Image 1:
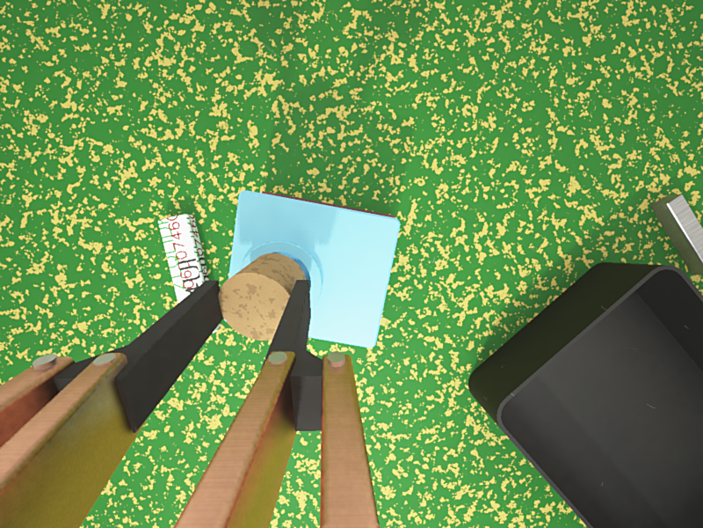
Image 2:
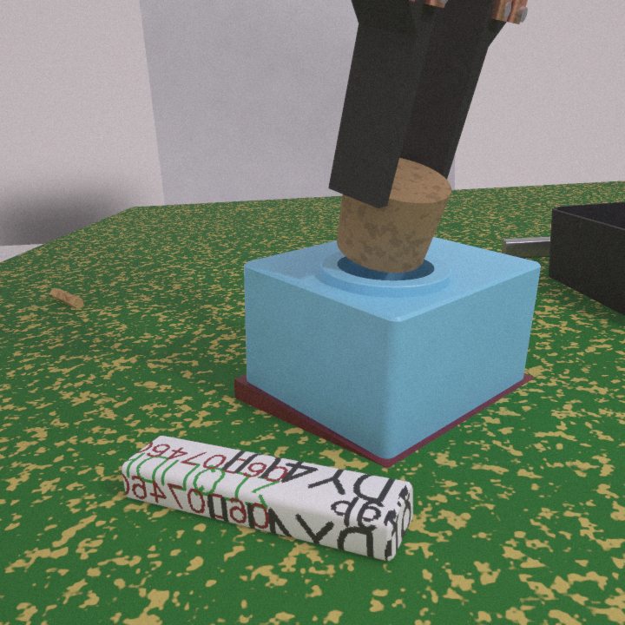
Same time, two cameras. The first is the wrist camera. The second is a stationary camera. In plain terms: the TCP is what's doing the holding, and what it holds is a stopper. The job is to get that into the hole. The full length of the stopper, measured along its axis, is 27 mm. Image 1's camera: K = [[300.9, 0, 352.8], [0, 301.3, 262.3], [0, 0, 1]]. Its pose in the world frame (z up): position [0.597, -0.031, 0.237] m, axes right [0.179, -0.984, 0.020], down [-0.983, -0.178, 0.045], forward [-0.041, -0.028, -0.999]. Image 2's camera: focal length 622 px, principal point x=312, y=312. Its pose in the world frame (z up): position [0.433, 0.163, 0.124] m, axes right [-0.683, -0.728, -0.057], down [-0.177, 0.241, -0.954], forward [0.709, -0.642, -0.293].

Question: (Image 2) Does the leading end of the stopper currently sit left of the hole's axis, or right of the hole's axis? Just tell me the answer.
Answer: Left
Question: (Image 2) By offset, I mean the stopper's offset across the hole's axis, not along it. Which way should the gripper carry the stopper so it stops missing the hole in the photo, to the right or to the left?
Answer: It should carry it to the right.
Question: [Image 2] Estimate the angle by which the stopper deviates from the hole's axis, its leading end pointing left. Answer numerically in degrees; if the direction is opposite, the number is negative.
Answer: 10
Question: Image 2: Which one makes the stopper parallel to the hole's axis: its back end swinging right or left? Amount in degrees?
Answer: Left, 10°
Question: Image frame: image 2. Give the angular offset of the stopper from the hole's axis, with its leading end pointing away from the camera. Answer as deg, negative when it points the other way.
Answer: 14
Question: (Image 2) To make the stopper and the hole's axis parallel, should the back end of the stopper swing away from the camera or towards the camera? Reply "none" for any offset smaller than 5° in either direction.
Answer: Away
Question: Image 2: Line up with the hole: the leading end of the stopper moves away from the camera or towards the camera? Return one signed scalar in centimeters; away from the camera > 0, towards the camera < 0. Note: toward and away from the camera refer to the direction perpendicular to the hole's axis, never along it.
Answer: -0.1
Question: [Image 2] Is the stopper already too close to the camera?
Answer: No
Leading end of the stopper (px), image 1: x=277, y=280
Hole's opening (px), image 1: x=279, y=283
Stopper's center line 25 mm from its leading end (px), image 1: x=257, y=306
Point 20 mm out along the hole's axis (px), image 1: x=269, y=292
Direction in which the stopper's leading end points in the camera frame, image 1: [0.12, -0.40, 0.91]
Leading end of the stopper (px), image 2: x=380, y=248
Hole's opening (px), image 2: x=385, y=265
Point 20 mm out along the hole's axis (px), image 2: x=389, y=208
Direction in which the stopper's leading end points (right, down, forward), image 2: [-0.16, 0.80, 0.58]
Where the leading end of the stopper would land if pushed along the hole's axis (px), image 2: x=379, y=263
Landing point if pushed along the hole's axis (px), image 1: x=279, y=278
